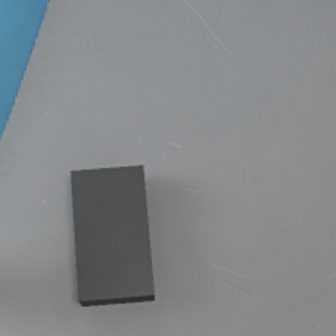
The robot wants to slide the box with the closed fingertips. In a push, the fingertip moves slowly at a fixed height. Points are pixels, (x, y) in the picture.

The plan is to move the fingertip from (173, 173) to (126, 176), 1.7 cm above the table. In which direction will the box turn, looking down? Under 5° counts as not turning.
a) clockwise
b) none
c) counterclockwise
c
